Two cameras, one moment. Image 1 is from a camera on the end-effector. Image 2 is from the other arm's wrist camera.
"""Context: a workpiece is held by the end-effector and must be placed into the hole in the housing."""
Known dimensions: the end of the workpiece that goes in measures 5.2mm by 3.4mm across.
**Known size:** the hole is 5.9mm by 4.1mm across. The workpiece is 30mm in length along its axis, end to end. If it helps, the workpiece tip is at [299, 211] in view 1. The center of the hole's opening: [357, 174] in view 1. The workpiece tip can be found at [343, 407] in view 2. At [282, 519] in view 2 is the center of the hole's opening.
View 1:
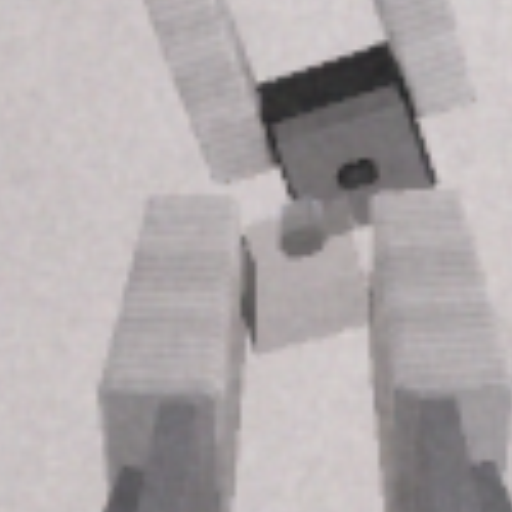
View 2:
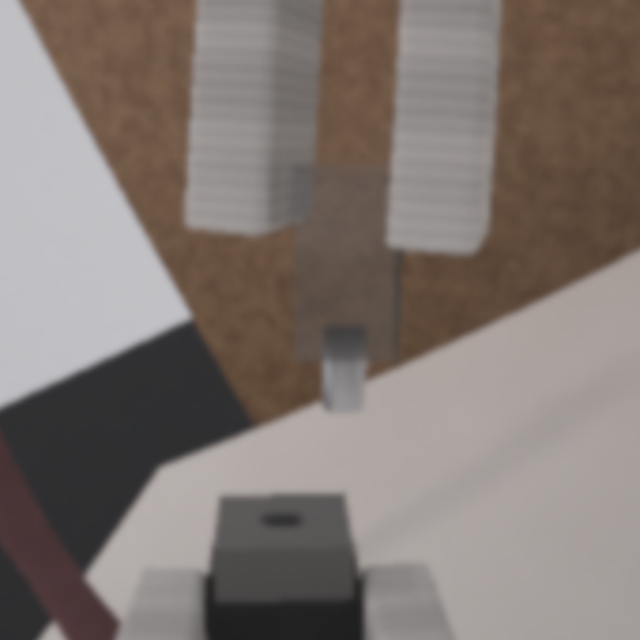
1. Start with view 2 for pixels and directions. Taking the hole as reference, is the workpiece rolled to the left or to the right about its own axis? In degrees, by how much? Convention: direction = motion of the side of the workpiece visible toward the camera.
Unclear from this view: somewhere between 27° left and 9° right. A closer look or another angle would help.
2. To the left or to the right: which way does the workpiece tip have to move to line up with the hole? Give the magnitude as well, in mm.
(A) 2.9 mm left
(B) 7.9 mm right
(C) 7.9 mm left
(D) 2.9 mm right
C
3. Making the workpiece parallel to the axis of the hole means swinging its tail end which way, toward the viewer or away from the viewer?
Away
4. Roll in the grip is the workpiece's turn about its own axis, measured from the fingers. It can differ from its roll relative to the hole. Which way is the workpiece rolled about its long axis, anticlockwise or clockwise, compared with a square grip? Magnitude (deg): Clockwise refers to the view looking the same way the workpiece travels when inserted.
Unclear from this view: somewhere between 6° anticlockwise and 42° anticlockwise. I'd look again from closer, or from another side.
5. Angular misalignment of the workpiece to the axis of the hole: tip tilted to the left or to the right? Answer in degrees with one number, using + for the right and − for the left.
-1
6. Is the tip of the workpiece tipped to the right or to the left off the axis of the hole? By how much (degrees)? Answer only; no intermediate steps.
Left, 1°
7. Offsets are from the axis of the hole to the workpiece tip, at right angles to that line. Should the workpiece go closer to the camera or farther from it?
Farther
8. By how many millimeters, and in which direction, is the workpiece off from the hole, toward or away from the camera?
5.3 mm toward the camera
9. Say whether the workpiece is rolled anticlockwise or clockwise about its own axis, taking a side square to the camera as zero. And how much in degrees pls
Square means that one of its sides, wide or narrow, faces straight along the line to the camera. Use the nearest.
Can't tell exactly from this view: probably between 12° clockwise and 29° anticlockwise. I'd look again from closer, or from another side.
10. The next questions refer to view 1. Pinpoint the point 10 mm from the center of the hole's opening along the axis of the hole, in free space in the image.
[366, 203]
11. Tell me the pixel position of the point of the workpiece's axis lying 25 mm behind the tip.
[306, 296]
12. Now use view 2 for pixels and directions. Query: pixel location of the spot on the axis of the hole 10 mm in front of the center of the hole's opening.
[281, 452]
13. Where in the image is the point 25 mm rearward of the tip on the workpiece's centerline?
[347, 208]
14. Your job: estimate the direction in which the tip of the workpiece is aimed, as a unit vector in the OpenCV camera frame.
[0.01, 0.99, 0.14]
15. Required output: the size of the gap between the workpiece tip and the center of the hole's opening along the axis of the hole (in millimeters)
18.3 mm
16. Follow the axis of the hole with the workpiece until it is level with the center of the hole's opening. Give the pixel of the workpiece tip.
[342, 537]
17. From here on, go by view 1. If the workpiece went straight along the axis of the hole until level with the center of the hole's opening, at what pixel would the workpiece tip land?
[290, 157]
